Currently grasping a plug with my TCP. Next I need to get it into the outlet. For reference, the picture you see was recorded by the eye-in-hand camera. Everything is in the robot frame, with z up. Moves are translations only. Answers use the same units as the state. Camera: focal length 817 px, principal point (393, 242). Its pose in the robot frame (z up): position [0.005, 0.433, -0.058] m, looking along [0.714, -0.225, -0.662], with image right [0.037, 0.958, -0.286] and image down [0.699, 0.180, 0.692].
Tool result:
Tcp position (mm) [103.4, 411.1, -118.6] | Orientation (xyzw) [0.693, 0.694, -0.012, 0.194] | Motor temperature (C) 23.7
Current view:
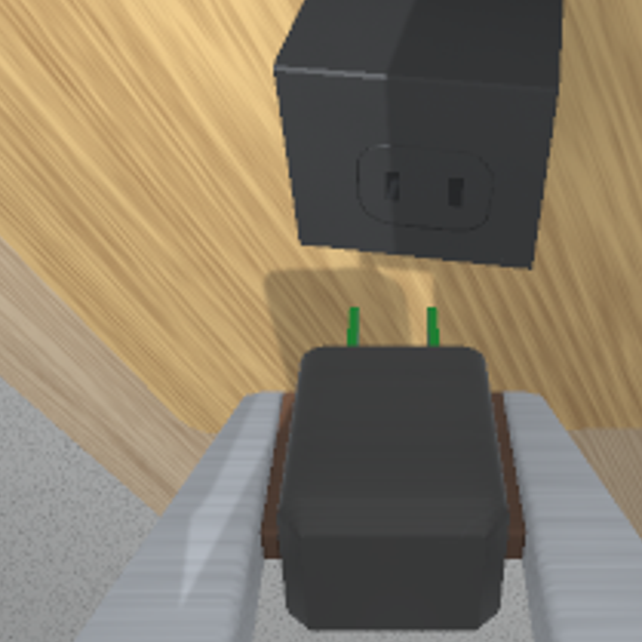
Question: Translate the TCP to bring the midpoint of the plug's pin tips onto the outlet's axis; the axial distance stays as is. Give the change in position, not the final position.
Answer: [3.8, -0.2, 0.0]
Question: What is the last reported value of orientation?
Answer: [0.693, 0.694, -0.012, 0.194]
